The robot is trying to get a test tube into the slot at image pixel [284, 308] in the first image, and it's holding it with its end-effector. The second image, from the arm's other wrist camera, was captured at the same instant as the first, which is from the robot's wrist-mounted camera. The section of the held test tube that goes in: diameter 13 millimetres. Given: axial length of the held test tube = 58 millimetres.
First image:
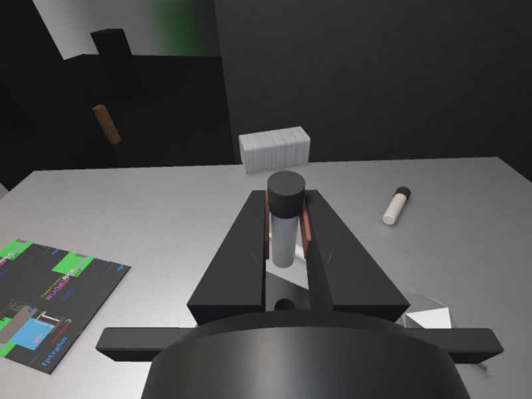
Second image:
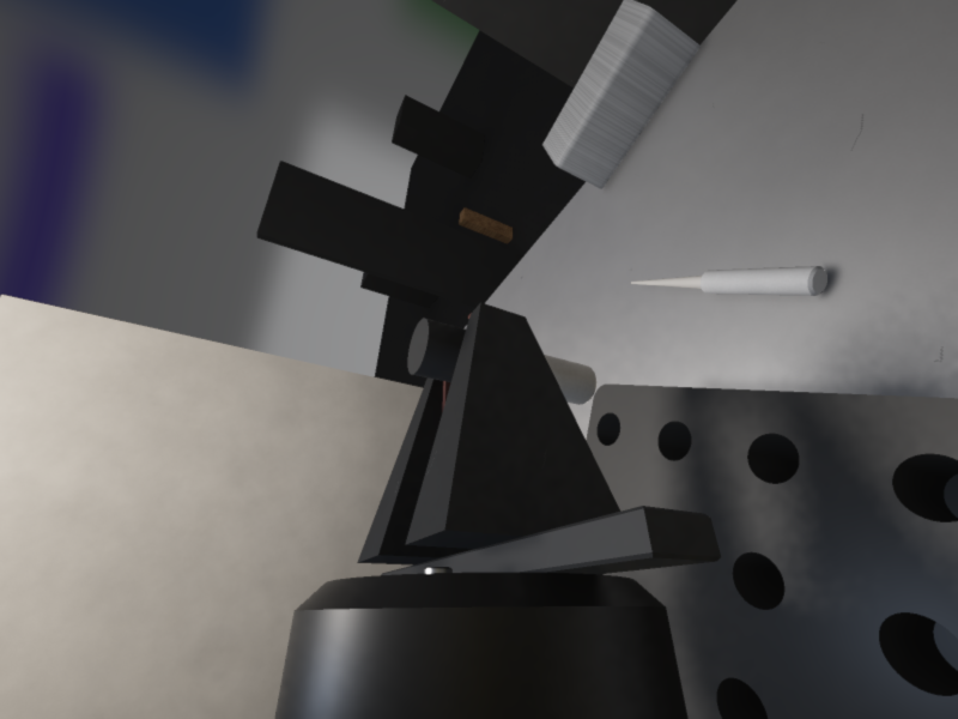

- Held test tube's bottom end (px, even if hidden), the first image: [283, 259]
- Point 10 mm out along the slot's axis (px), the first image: [285, 301]
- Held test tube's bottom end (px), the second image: [584, 385]
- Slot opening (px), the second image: [674, 440]
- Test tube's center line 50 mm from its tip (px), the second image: [443, 352]
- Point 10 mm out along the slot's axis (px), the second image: [652, 436]
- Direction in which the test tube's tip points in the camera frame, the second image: [0.88, 0.21, 0.42]
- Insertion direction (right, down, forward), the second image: [0.88, 0.23, 0.41]
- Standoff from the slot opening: 35 mm
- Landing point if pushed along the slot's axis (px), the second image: [661, 406]
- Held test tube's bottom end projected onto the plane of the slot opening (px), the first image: [281, 288]

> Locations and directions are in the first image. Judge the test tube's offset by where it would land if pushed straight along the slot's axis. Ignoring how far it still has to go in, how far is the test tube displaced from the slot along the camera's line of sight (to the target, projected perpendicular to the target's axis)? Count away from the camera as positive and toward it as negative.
+13 mm

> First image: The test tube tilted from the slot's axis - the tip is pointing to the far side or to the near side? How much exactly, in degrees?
Far side, 2°

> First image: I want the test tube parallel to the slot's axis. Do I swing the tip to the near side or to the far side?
Near side

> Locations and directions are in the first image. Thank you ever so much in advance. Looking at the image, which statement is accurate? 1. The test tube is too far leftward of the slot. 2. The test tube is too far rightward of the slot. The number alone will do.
1

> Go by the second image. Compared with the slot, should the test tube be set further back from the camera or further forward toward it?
Further forward
